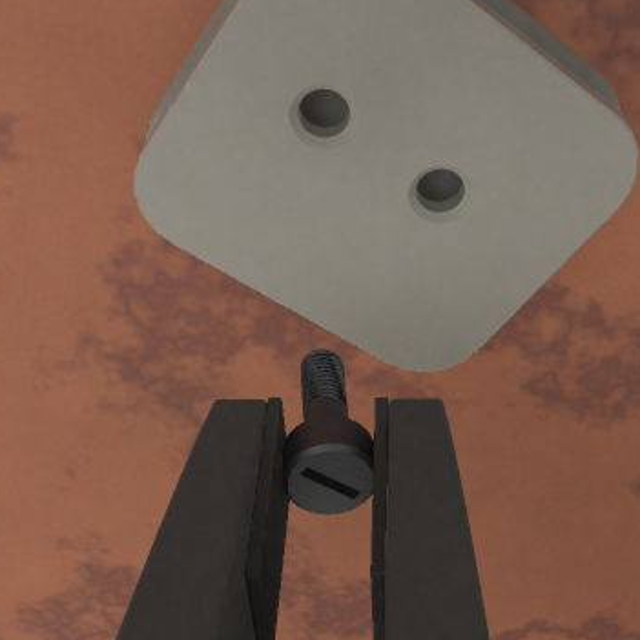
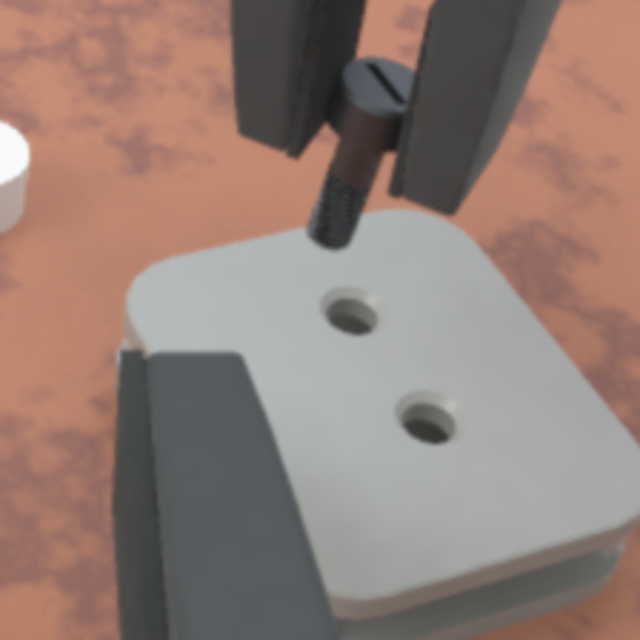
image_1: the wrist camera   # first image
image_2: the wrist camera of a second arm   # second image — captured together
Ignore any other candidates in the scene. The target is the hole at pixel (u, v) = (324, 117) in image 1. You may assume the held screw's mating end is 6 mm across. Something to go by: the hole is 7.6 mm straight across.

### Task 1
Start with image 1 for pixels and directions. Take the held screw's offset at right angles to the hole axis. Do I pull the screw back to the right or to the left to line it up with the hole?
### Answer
left
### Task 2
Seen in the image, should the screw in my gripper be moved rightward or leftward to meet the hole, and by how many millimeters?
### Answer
Leftward, 0.9 mm
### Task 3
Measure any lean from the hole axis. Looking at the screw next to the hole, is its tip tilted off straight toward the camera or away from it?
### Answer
Its tip is tilted off away from the camera.
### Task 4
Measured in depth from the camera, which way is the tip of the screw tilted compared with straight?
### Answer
Away from the camera
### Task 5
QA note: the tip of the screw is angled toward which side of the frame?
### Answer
Left
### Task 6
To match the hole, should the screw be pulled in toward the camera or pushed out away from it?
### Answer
Pulled in
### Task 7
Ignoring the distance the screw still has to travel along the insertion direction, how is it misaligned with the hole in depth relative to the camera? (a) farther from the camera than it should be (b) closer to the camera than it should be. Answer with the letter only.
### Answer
a
